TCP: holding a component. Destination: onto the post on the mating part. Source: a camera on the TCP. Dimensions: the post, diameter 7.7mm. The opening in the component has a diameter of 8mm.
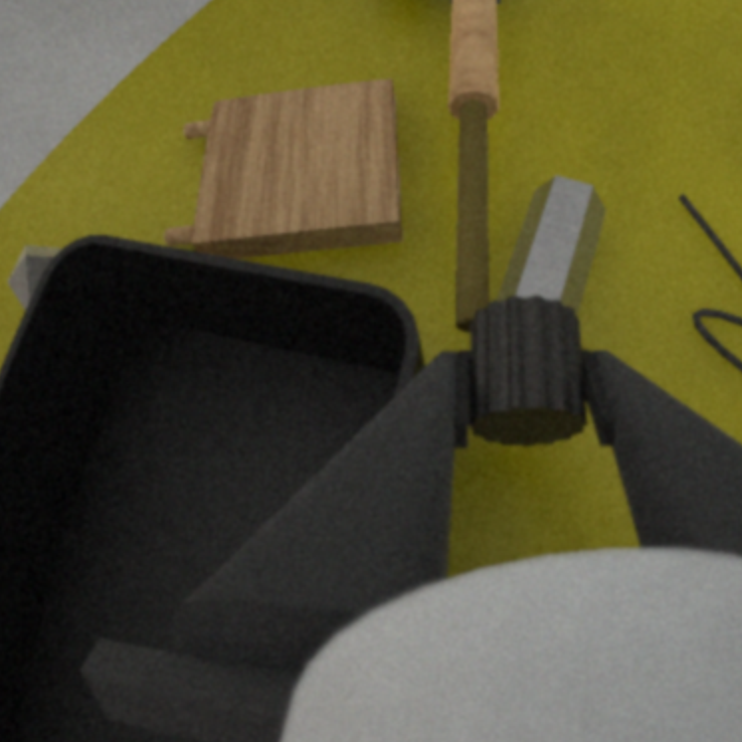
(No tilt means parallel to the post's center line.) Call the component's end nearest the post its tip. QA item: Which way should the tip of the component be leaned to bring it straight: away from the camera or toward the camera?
The tip should be leaned 4° toward the camera.
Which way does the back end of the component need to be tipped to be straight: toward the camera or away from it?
The back end needs to be tipped away from the camera.
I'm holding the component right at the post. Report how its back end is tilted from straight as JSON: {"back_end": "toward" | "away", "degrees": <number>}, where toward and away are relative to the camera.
{"back_end": "toward", "degrees": 4}
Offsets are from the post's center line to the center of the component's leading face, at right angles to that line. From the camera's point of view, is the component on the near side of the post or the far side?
The near side.
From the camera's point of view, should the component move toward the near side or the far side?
Toward the far side.
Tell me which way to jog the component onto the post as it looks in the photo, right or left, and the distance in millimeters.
Left, 11.5 millimeters
